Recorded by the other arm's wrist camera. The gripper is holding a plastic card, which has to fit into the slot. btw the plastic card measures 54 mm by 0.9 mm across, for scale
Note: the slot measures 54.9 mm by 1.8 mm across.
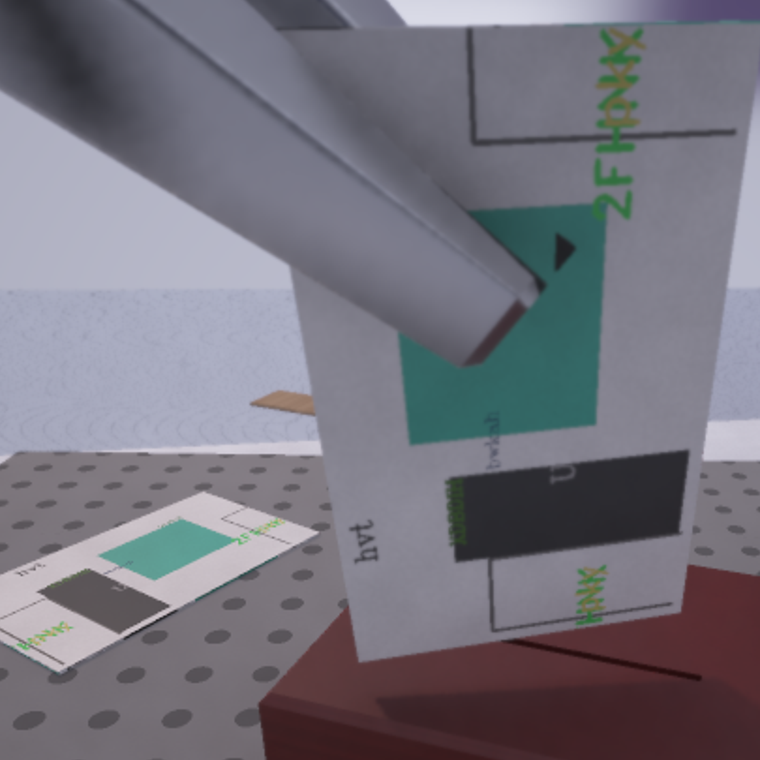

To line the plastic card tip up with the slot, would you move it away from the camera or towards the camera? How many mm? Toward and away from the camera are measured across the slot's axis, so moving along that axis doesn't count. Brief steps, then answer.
Leading end at x=525, y=635, slot at x=543, y=647
Gap along the axis ≈ 6.4 mm
Pushed straight in, it lands at x=523, y=667
Its miss has a component of 21.3 px towards the camera
Scale that way ≈ 3.49 px/mm
Offset = 21.3 / 3.49 = 6.1 mm
=> Away, 6.1 mm

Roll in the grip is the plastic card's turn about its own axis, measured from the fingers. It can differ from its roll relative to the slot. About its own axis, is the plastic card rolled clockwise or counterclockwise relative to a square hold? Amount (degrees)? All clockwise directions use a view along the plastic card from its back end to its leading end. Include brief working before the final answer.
Across its leading end, its midline runs from x=367, y=659 to x=671, y=612
Square in the fingers, that would run from x=382, y=607 to x=681, y=666
So it's rolled about 28° counterclockwise
=> Counterclockwise, 28 deg

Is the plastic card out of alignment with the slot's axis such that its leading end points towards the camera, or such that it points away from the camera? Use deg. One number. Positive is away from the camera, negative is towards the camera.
9

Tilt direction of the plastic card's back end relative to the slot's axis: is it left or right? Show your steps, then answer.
Leading end at x=525, y=635
50 mm back along its center line: x=523, y=351
If it were straight, that would be at x=539, y=333
The difference has a component of 14.1 px left
At about 7.51 px/mm, that's 14.1 / 7.51 = 1.9 mm
Its back end leans asin(1.9 / 50) = 2° that way, so its leading end points right
=> Left

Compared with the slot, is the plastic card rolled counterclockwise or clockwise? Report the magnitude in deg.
Counterclockwise, 28 deg

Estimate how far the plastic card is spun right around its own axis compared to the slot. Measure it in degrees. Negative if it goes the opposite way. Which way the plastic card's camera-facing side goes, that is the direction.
28

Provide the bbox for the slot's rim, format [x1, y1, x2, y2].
[399, 616, 698, 681]

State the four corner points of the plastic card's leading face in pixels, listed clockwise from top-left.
x=367, y=657, x=670, y=611, x=672, y=614, x=367, y=661

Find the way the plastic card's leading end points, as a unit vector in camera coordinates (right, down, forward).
[0.00, 0.82, 0.57]

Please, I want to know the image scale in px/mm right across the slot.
5.7

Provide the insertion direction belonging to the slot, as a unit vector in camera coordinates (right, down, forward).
[-0.04, 0.90, 0.43]

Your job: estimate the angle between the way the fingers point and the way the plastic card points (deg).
52 deg
